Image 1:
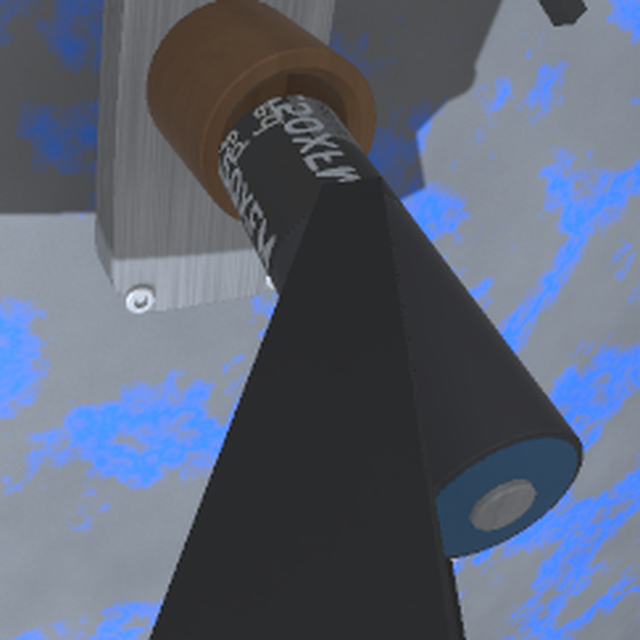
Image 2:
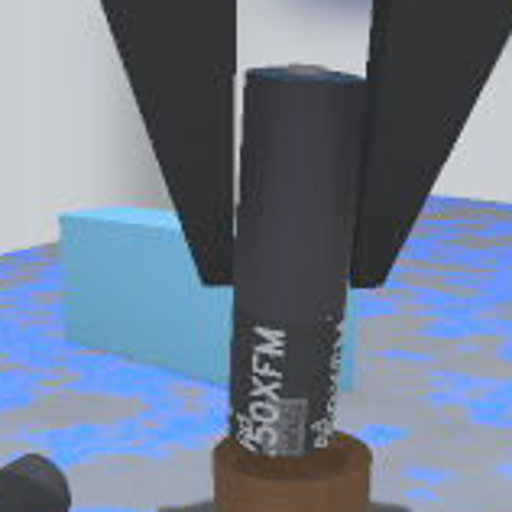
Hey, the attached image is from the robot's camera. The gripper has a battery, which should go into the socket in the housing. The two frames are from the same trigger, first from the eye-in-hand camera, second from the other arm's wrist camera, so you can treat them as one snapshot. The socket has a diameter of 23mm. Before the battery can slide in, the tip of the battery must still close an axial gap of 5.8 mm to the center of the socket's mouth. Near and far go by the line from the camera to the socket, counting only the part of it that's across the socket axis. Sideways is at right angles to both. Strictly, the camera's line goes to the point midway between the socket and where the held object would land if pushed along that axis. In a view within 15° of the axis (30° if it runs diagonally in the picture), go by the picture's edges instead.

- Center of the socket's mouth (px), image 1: [292, 141]
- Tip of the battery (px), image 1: [281, 153]
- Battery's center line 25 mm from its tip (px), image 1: [340, 248]
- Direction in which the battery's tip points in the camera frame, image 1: [-0.40, -0.51, 0.77]
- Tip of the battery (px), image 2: [279, 431]
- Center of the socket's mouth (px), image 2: [292, 450]
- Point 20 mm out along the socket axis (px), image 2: [294, 356]
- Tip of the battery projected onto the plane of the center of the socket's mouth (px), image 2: [279, 458]
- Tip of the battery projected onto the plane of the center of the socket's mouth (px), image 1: [266, 138]
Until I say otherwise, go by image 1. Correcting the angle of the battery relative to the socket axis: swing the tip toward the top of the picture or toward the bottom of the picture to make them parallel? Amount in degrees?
8° down
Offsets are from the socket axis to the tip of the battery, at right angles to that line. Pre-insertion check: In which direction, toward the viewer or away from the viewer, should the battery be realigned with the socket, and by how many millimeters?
Away from the viewer, 4 mm
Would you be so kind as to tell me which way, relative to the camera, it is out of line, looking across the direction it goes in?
Toward the camera
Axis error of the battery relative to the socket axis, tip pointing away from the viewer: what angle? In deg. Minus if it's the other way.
1
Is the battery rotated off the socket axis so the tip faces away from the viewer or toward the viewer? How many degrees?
1° away
